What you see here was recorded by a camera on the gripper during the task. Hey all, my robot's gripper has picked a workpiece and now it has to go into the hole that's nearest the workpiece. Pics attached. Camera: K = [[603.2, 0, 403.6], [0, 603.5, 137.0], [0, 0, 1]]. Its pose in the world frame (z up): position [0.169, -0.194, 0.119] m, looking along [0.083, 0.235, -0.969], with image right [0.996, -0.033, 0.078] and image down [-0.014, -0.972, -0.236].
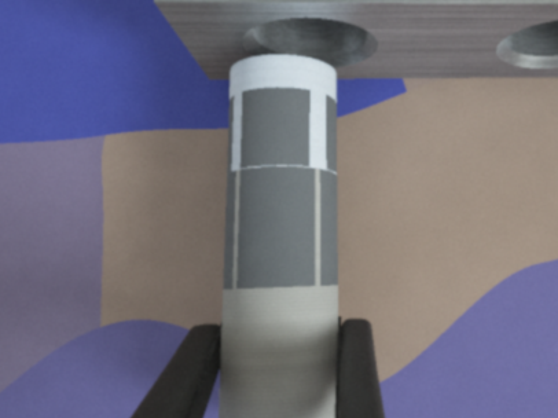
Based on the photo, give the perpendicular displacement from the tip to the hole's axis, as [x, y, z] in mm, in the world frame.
[5.9, 0.0, 5.8]
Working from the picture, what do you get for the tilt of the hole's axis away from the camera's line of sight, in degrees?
67.8°
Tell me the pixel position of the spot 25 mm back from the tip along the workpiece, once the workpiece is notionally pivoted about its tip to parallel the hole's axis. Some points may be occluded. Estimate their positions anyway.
(282, 194)
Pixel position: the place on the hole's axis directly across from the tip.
(311, 61)
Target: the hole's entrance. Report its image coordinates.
(311, 46)
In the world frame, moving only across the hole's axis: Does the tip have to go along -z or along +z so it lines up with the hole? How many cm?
+z, 0.58 cm
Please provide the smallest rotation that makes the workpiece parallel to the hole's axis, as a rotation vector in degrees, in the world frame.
[0, 0, 0]
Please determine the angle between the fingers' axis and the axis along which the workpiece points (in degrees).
61.2°
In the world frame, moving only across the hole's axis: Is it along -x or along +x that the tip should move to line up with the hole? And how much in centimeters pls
+x, 0.59 cm
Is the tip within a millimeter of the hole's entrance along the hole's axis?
No
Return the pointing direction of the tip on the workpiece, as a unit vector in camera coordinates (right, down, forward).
[-0.03, -0.97, 0.23]
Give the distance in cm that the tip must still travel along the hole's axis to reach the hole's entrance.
0.32 cm
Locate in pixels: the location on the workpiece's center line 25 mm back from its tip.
(282, 194)
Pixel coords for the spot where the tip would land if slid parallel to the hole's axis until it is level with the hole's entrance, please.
(284, 57)
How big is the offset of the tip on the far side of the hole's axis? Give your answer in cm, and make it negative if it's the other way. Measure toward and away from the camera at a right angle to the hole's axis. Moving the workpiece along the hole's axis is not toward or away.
0.64
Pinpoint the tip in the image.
(284, 72)
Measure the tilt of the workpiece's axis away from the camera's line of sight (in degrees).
70.3°
